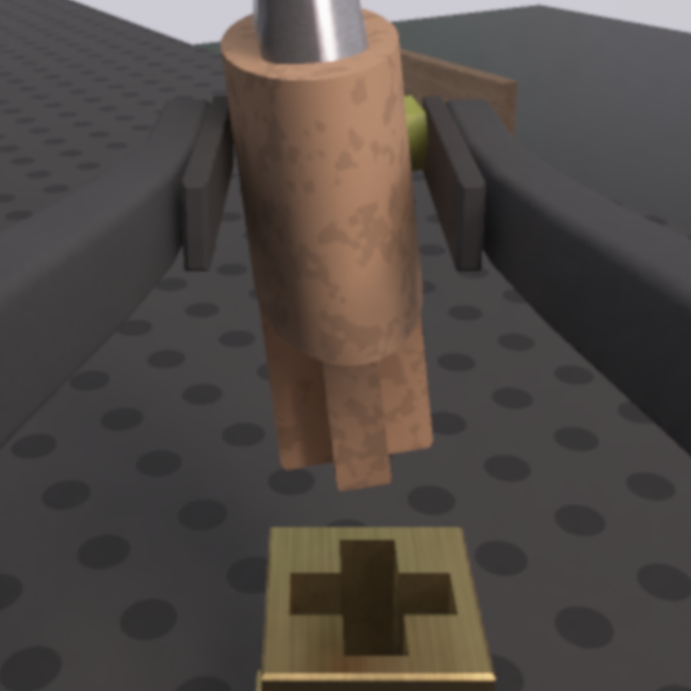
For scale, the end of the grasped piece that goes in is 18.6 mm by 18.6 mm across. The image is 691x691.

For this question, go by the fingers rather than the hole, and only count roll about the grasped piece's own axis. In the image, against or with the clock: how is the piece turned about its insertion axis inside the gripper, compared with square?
against the clock
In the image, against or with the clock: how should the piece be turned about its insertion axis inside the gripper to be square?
with the clock
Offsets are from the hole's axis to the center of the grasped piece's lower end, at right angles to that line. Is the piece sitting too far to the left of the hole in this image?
Yes
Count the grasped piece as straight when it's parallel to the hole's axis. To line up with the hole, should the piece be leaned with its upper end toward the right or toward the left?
Its upper end should be leaned toward the right.
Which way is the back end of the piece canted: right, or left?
It's canted left.
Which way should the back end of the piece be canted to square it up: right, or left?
It should be canted right.
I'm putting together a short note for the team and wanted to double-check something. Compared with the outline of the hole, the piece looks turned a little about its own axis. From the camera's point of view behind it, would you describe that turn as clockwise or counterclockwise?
Counterclockwise
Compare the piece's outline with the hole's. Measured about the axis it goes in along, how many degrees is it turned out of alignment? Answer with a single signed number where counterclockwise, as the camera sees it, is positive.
+5 degrees
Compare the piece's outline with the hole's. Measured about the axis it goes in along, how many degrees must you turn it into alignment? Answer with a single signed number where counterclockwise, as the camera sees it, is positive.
-5 degrees
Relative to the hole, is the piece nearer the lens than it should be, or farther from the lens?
Farther
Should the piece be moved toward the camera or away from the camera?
toward the camera
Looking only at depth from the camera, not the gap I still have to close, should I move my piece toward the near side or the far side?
Toward the near side.
